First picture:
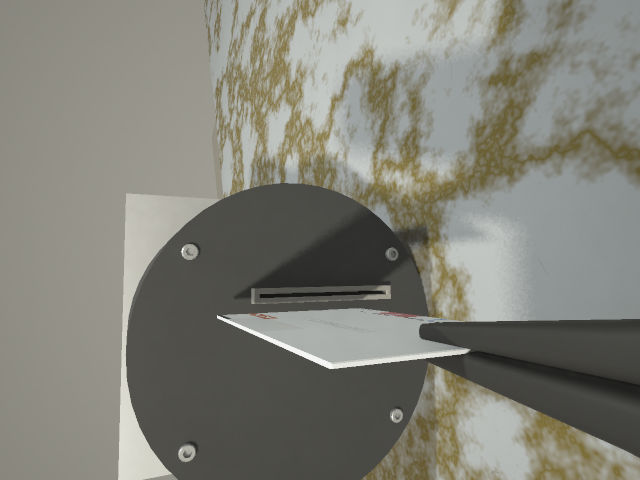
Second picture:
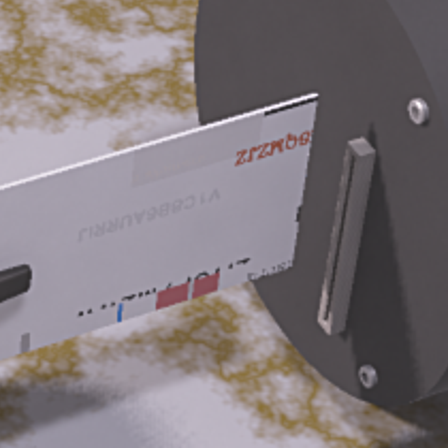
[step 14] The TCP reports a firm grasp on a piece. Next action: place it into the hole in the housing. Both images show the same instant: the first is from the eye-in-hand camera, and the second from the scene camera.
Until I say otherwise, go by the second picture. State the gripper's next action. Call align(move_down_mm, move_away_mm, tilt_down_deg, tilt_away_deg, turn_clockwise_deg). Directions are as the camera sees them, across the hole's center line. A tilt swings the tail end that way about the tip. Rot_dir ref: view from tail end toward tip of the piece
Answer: align(16.0, 8.9, 0, 0, 0)
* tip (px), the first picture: [293, 312]
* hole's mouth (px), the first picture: [327, 294]
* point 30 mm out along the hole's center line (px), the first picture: [366, 297]
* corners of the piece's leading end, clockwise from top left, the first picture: [221, 315], [356, 308], [357, 310], [221, 317]
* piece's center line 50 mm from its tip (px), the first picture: [365, 327]
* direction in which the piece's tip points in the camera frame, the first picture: [-0.41, 0.08, 0.91]
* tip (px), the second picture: [304, 182]
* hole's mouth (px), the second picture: [338, 241]
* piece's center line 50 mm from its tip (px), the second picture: [117, 240]
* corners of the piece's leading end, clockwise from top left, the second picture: [315, 97], [317, 99], [292, 262], [291, 260]
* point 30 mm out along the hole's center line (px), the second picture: [230, 276]
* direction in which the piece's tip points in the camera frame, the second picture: [0.91, -0.27, 0.31]
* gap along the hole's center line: 8.4 mm
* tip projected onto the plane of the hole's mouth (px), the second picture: [334, 173]
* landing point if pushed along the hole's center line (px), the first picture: [285, 311]

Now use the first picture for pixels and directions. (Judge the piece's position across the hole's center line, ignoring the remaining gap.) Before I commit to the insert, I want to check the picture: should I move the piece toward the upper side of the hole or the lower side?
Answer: Move it toward the upper side in the picture.

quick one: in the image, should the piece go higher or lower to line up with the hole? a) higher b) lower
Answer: a
